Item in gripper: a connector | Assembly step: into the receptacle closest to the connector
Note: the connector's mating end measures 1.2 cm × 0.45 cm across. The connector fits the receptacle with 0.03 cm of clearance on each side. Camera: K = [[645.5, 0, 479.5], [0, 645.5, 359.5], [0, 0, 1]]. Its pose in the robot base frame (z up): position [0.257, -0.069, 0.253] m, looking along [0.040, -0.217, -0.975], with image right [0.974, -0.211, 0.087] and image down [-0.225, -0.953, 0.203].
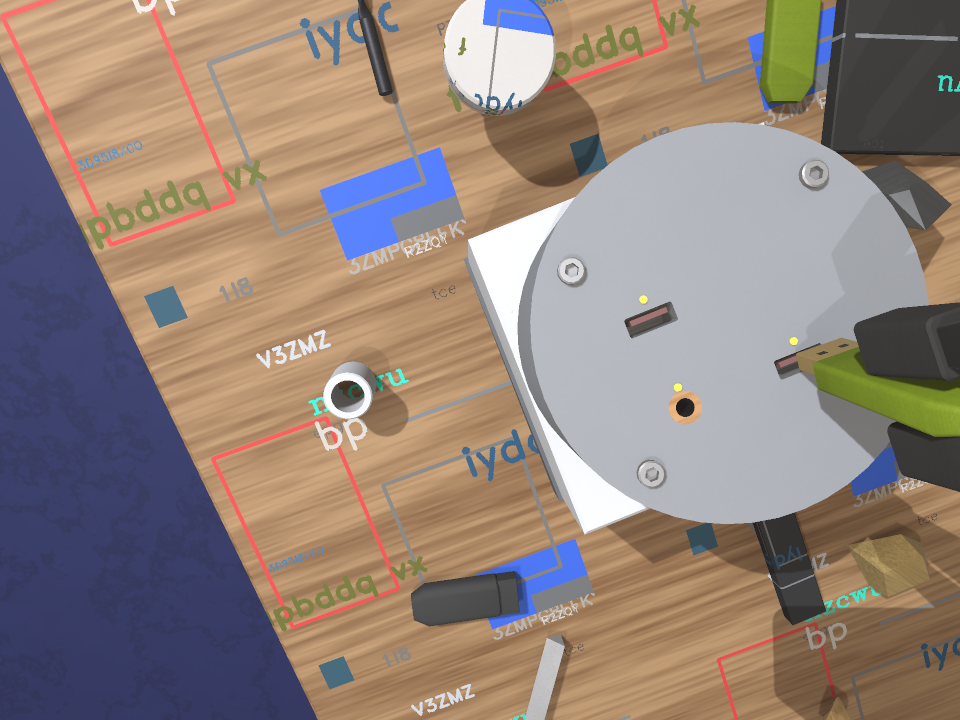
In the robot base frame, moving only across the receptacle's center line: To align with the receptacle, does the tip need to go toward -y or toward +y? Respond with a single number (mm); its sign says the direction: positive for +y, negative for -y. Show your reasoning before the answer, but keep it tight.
Move toward the bottom of the picture ≈ 2.0 mm, along [-0.26, -0.95, 0.18]
Move away from the viewer ≈ -3.9 mm, along [0.97, -0.25, 0.08]
y: 2.0 × -0.95 + -3.9 × -0.25 = -0.9 mm
Answer: -0.9
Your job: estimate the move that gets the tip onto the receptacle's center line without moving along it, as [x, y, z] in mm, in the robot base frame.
[-4.3, -0.9, 0.1]
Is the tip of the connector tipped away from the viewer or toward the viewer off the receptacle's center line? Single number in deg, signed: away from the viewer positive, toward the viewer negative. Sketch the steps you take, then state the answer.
Tip at (820, 353)
30 mm back along its center line: (910, 382)
If it were straight, that would be at (903, 355)
The difference has a component of 10.2 px away from the viewer
At about 5.03 px/mm, that's 10.2 / 5.03 = 2.0 mm
Its back end leans asin(2.0 / 30) = 4° that way, so its tip points toward the viewer
Answer: -4
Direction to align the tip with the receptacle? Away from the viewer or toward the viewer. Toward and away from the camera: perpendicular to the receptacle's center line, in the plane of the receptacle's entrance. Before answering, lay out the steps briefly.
Tip at (820, 353), receptacle at (800, 361)
Gap along the axis ≈ 1.6 mm
Pushed straight in, it lands at (816, 353)
Its miss has a component of 15.7 px away from the viewer
Scale that way ≈ 4.04 px/mm
Offset = 15.7 / 4.04 = 3.9 mm
Answer: toward
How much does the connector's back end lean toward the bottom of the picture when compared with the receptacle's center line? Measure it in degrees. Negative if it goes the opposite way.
10
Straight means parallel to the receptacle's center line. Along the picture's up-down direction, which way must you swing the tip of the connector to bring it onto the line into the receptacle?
Downward
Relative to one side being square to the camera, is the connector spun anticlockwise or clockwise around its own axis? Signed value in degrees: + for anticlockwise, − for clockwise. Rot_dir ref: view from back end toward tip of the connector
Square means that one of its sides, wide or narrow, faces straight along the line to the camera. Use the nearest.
36
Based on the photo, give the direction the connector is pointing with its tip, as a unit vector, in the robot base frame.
[0.01, -0.01, -1.00]
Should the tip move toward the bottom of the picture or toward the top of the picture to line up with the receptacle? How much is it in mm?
2.0 mm down
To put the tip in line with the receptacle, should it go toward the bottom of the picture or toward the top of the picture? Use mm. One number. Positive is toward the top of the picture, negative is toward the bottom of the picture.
-2.0
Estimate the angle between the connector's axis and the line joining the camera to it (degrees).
34
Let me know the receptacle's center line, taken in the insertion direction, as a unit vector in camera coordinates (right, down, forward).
[-0.01, -0.02, 1.00]
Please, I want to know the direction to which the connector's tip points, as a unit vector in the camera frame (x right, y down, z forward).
[-0.08, -0.20, 0.98]
